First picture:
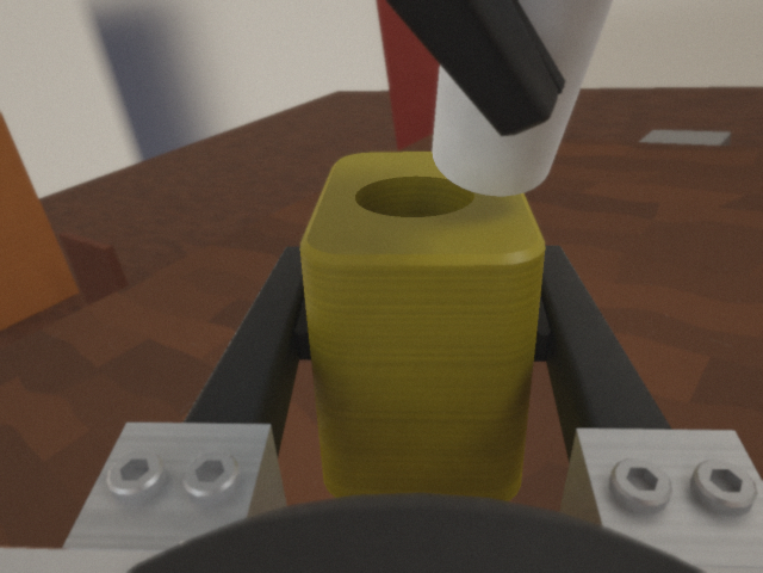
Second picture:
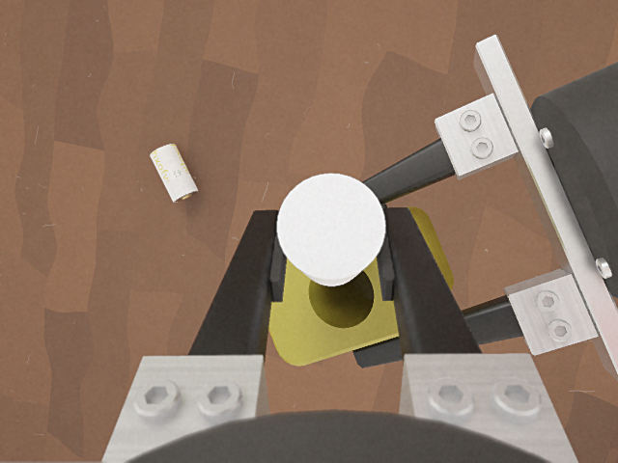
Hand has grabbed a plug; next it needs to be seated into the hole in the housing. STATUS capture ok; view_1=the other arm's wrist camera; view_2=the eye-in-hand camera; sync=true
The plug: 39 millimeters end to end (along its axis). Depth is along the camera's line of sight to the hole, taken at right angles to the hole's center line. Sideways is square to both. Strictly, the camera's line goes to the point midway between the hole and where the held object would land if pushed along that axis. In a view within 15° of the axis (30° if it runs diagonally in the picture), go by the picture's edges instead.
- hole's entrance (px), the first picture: (414, 195)
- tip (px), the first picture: (491, 155)
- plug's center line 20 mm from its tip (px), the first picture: (520, 24)
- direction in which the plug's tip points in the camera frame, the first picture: [-0.04, 0.62, 0.78]
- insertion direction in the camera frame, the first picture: [0.03, 0.88, 0.47]
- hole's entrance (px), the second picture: (340, 294)
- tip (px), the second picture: (331, 252)
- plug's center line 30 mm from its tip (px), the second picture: (331, 233)
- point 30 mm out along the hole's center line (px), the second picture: (296, 318)
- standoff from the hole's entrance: 8 mm
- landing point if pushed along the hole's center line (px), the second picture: (341, 249)
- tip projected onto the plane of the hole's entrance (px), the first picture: (488, 205)

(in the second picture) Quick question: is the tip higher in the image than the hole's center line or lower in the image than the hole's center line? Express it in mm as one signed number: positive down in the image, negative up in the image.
-11

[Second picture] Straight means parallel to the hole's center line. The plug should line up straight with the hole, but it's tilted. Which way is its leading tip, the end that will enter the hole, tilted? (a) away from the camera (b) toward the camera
a

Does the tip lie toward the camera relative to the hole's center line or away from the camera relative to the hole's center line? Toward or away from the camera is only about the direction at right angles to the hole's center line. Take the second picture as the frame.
toward

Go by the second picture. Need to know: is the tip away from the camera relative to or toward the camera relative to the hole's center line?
toward

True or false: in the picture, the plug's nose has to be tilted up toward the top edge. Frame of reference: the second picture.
True

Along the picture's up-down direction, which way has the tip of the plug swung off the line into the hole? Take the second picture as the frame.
Downward

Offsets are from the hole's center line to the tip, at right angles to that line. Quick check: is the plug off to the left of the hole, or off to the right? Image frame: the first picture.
It's off to the right.

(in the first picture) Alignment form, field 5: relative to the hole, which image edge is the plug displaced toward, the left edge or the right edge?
Right edge

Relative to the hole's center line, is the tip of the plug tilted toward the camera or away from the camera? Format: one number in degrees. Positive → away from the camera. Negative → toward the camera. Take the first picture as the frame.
23.1

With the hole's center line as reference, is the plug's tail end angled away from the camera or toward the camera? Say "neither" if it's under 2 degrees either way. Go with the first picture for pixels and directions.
toward

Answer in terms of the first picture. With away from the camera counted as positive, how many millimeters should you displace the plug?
4 mm
